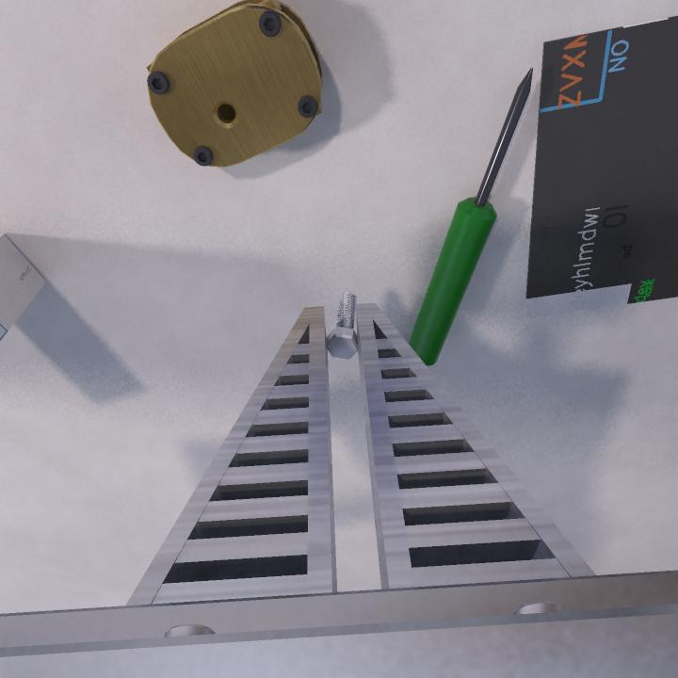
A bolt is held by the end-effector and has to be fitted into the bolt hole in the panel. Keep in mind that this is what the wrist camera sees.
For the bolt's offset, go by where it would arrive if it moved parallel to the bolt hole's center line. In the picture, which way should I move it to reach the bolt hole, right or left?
left
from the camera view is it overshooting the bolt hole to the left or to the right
to the right
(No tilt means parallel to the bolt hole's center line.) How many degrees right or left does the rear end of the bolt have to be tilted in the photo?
6° right.
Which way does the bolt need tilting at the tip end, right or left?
Left
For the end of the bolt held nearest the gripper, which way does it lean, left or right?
left
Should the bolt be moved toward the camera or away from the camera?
toward the camera
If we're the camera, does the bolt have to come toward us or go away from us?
toward us
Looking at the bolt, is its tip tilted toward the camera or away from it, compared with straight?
away
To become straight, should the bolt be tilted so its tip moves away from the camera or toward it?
It should be tilted so its tip moves toward the camera.
